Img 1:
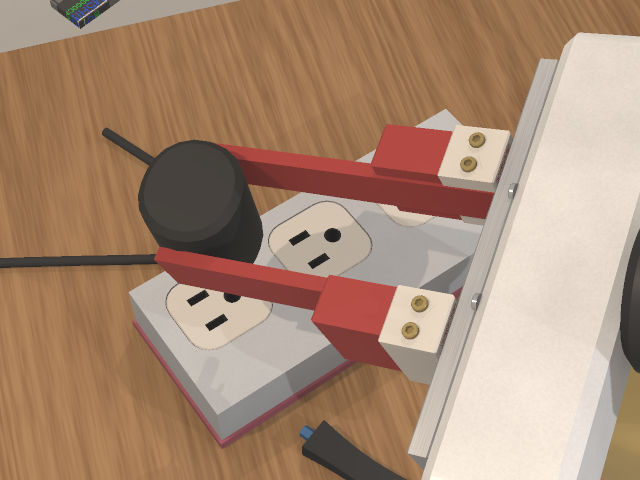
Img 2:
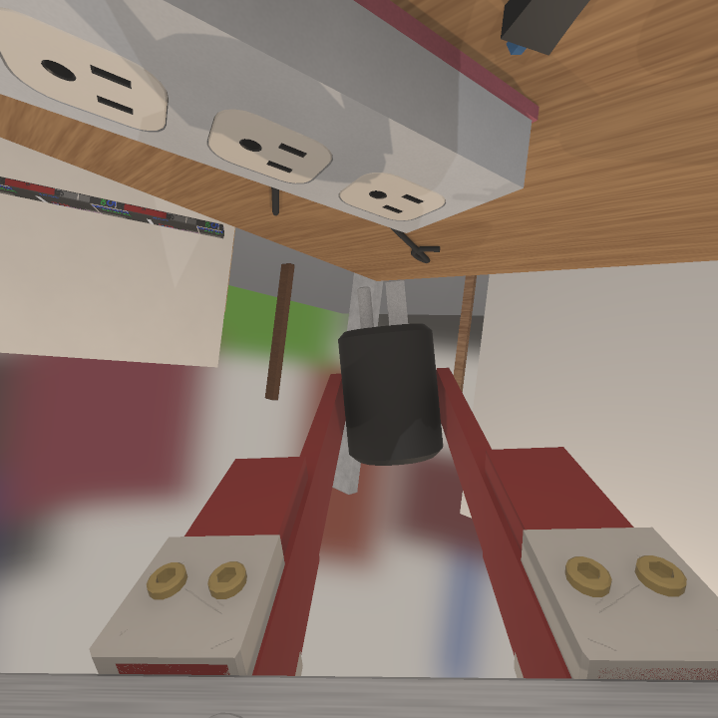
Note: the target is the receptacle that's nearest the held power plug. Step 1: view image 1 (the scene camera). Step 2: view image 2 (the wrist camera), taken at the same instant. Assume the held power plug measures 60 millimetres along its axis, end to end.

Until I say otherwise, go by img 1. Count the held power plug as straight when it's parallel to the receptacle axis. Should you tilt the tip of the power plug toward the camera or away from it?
toward
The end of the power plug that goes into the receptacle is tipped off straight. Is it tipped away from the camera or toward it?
away
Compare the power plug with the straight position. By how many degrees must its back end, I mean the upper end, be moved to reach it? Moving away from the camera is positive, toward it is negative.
+10.3°
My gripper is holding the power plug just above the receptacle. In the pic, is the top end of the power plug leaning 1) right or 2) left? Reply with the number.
2
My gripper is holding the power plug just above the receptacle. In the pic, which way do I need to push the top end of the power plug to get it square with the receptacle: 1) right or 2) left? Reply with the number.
1
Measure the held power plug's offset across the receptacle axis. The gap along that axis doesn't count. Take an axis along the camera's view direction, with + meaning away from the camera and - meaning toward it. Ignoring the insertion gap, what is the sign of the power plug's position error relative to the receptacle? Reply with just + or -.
-
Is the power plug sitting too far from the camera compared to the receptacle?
No
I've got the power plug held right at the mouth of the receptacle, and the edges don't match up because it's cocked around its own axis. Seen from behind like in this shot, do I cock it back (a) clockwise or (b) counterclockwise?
a
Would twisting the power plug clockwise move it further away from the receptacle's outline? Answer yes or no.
No
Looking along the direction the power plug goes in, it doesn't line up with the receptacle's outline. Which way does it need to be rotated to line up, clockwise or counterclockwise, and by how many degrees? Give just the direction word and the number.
clockwise 34.4
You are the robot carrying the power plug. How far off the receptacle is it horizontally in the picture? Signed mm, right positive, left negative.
+4 mm
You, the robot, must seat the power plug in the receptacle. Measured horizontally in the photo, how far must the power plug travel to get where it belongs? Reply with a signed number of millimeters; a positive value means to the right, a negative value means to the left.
-4 mm
